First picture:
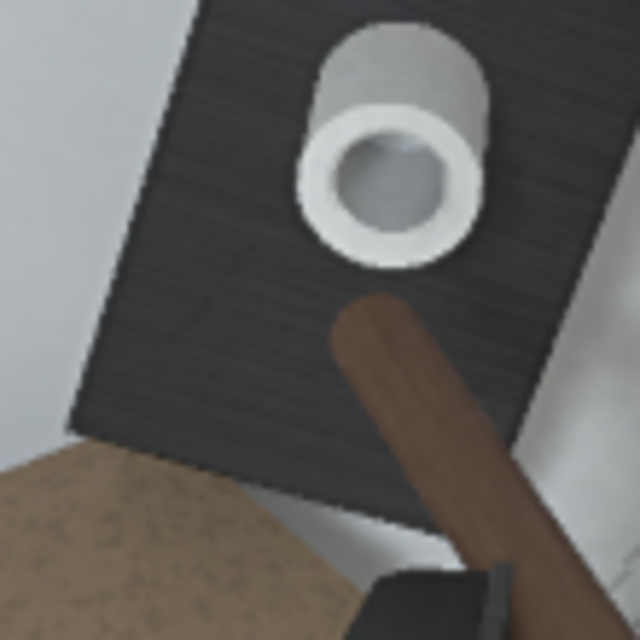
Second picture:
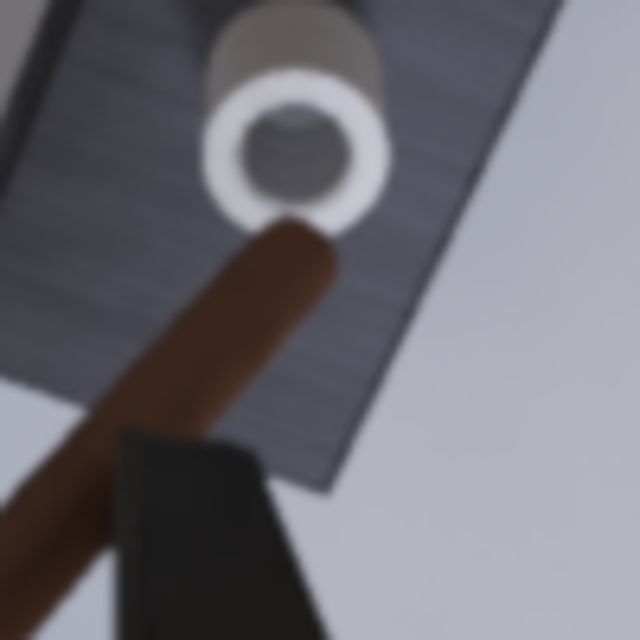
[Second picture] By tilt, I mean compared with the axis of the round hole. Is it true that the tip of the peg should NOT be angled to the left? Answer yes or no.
no
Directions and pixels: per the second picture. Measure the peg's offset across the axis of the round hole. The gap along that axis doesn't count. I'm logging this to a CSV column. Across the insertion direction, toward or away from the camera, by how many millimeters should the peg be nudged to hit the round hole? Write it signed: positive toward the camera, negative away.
-1.0
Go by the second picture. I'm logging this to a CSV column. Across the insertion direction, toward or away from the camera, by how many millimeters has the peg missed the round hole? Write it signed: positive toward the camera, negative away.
1.0
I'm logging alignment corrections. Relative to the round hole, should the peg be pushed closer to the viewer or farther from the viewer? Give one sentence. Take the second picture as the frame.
It should be pushed farther from the viewer.
